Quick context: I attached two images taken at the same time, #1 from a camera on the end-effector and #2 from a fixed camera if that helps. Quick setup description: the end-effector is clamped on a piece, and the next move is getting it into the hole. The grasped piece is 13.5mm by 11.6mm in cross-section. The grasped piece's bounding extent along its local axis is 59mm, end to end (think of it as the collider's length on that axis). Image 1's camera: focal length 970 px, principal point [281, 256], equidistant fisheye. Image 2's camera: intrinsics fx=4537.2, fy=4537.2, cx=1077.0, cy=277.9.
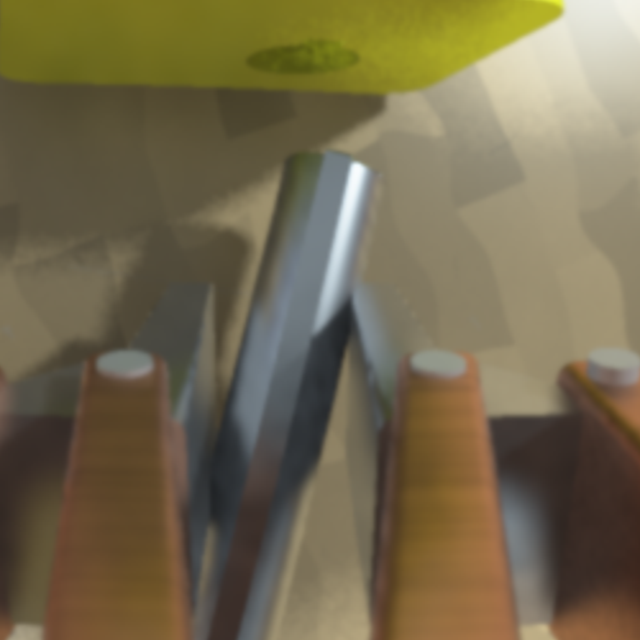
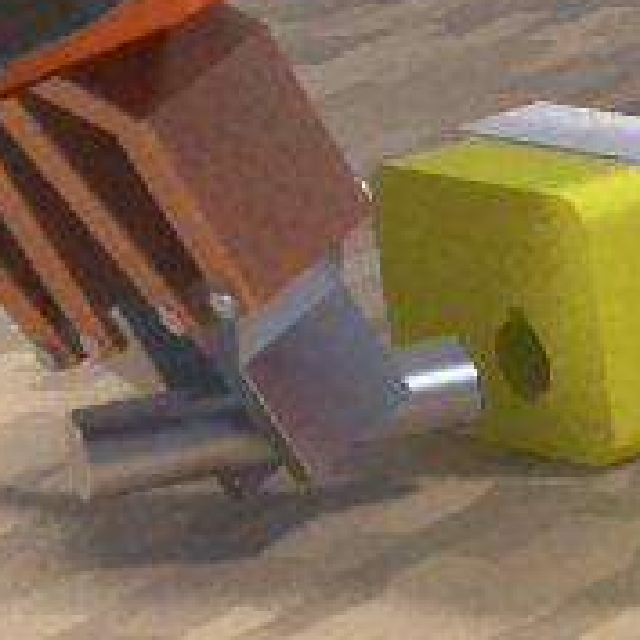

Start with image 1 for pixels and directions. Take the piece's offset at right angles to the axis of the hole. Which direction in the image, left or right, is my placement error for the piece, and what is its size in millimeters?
Right, 3.3 mm
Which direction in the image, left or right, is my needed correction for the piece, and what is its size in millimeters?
Left, 3.3 mm
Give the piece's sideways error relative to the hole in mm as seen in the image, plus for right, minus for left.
+3.3 mm
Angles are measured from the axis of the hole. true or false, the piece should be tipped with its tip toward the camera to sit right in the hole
true
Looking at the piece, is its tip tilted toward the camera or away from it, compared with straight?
away
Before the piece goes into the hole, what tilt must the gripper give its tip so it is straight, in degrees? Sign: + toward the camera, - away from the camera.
+7°
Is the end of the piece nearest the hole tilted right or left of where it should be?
right
